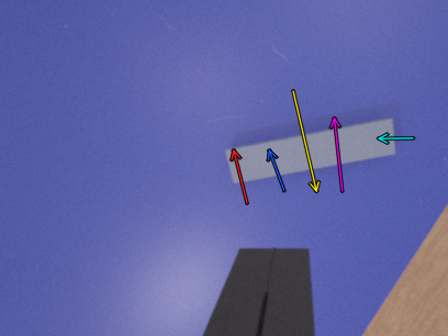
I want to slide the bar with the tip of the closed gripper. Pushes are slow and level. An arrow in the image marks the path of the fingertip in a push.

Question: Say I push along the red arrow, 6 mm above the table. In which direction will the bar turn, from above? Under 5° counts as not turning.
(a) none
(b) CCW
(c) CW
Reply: c
